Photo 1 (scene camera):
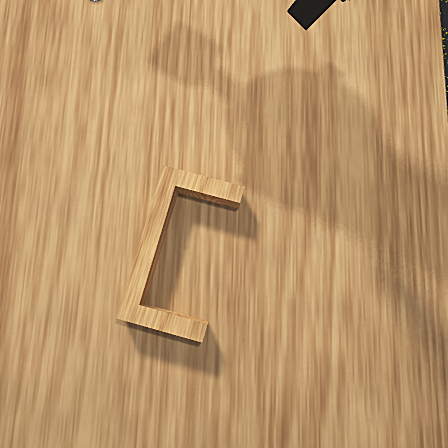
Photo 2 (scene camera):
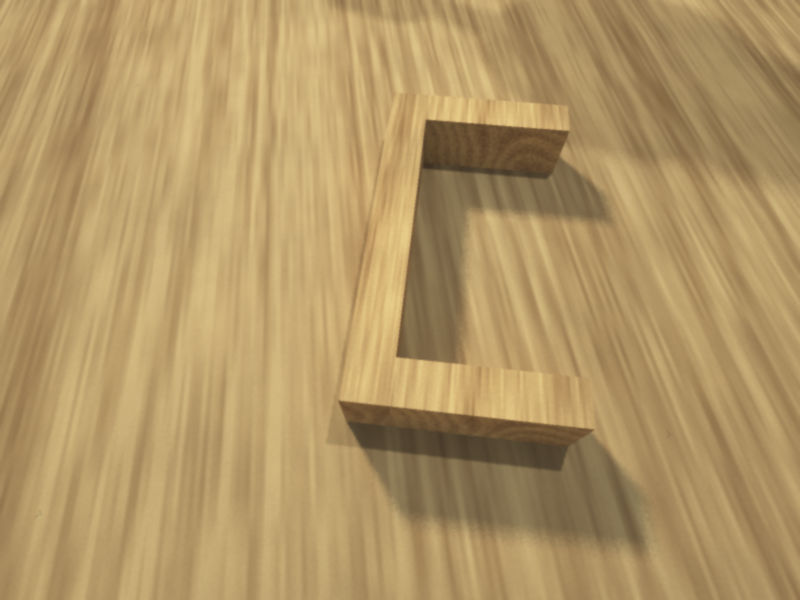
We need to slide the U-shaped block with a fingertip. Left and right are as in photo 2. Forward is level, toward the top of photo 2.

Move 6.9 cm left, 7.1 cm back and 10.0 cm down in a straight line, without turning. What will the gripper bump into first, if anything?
Nothing
